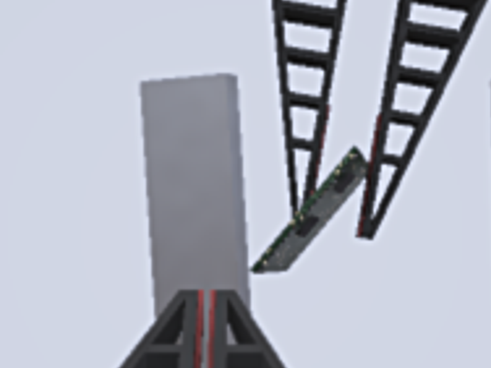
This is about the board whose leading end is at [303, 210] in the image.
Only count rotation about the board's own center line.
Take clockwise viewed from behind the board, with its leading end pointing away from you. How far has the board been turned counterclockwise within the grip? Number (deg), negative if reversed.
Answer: 30.1
